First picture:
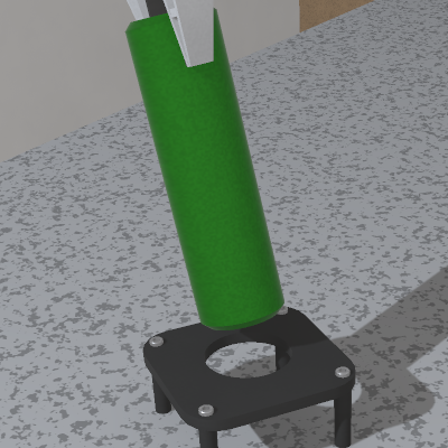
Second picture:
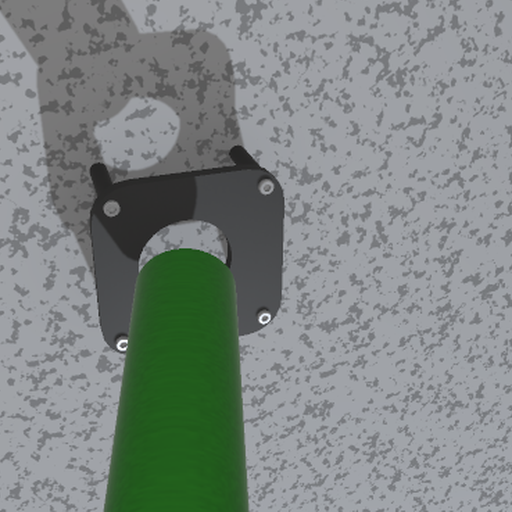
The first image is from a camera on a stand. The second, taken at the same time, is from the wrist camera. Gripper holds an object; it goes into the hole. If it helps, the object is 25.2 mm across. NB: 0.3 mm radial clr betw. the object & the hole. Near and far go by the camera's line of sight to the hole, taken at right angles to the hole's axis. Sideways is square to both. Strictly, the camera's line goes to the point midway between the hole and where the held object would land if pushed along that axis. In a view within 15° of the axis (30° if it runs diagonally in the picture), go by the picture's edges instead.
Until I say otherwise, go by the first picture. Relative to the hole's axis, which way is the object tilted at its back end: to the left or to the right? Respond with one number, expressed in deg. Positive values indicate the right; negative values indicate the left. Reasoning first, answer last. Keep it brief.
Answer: Tip at [243, 317]
50 mm back along its center line: [202, 148]
If it were straight, that would be at [234, 153]
The difference has a component of 32.7 px to the left
At about 3.69 px/mm, that's 32.7 / 3.69 = 8.9 mm
Its back end leans asin(8.9 / 50) = 10° that way, so its tip points to the right
Final answer: -10

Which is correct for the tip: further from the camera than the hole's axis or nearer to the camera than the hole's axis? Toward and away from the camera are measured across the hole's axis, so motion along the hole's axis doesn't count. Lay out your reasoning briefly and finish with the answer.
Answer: The first picture: tip at [243, 317], hole at [247, 354]
The second picture: tip at [185, 284], hole at [185, 263]
Let g be the gap along the axis, d the offset away from the first picture's camera, and s the offset to the right in the first picture
s ≈ -0.6 mm
In the first picture it looks 10.8 mm out along the axis: 0.85 g + 0.52 d = 10.8
In the second picture it looks 4.9 mm out along the axis: 0.55 g - 0.56 d - 0.62 s = 4.9
Solving: g = 11.0 mm, d = 2.7 mm
Final answer: Further

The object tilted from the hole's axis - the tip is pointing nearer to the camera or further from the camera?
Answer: Nearer
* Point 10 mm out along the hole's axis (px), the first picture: [246, 324]
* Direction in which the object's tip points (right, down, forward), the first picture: [0.23, 0.93, 0.30]
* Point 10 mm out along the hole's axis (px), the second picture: [195, 282]
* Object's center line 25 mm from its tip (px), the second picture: [183, 354]
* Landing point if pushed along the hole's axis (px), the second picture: [175, 263]
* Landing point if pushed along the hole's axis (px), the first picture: [245, 349]

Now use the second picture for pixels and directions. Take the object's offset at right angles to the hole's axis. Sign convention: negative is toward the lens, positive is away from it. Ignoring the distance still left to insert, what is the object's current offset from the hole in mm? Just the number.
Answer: -1.4
